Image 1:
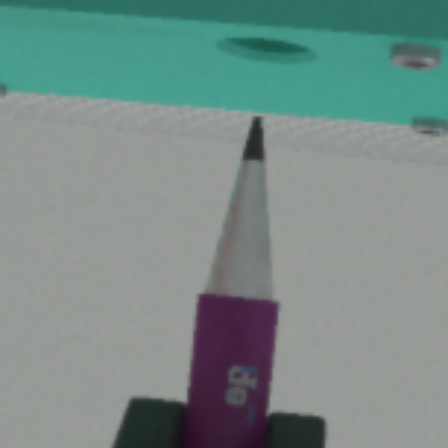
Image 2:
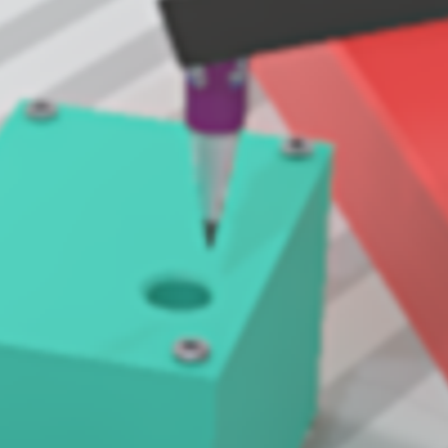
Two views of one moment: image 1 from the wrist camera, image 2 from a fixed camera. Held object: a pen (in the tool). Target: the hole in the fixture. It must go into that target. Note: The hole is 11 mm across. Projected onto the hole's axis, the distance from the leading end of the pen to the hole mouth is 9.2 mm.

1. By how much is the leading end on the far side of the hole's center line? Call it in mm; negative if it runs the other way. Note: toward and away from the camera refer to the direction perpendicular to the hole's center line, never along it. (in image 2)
-1.8
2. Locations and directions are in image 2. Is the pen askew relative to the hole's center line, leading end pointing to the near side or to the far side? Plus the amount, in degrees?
0.0 deg
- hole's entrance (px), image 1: [267, 50]
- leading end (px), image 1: [257, 116]
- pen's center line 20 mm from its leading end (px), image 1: [240, 278]
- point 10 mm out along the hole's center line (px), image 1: [259, 129]
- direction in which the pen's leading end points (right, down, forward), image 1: [0.11, -0.99, -0.03]
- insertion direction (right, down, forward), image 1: [0.11, -0.99, -0.03]
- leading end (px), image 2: [209, 247]
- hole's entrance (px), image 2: [179, 290]
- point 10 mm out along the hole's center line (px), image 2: [181, 236]
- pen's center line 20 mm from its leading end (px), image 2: [214, 135]
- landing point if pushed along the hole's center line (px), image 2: [207, 297]
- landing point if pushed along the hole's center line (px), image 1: [265, 41]
